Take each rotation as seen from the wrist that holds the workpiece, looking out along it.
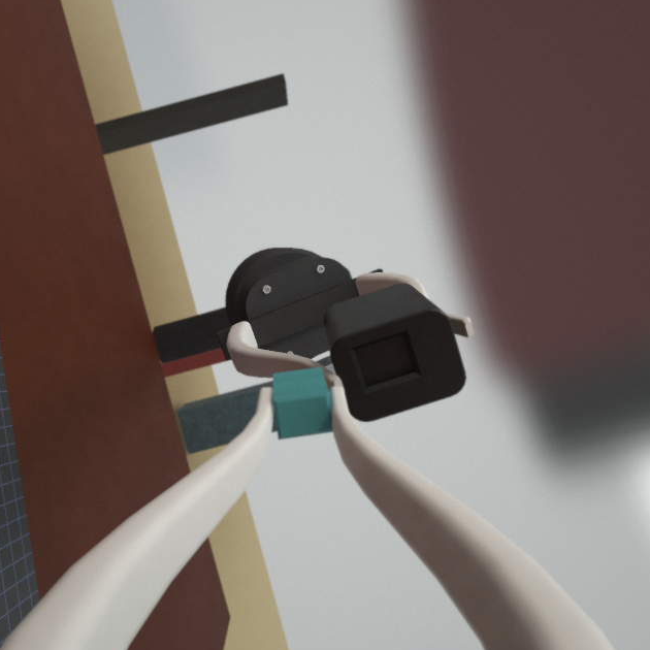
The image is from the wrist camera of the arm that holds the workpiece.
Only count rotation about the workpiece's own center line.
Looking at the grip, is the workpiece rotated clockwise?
No
